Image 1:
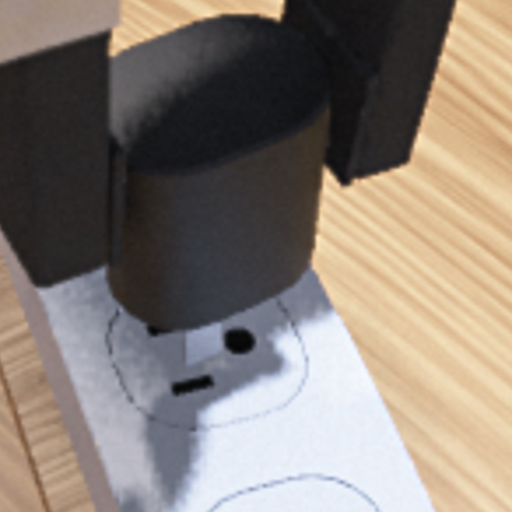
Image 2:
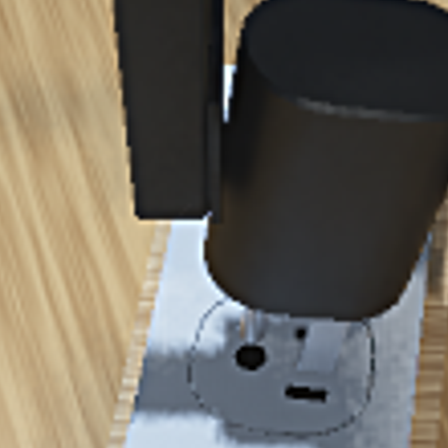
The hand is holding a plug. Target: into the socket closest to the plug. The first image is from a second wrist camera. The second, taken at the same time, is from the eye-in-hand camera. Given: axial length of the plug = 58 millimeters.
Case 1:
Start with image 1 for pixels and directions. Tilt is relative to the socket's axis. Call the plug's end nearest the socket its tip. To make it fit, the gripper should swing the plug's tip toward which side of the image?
Left

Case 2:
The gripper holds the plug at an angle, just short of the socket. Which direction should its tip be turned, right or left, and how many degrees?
Left, 4 degrees

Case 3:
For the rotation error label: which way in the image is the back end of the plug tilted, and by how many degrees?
Left, 4°

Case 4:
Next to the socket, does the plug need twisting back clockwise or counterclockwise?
clockwise

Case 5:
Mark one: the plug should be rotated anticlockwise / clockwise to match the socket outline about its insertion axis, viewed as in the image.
clockwise

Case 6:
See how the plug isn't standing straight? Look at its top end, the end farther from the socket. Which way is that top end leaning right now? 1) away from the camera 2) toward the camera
2

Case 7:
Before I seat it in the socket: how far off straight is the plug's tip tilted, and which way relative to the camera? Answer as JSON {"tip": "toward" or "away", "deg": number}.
{"tip": "away", "deg": 7}

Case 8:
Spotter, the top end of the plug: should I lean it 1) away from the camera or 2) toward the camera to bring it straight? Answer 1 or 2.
1
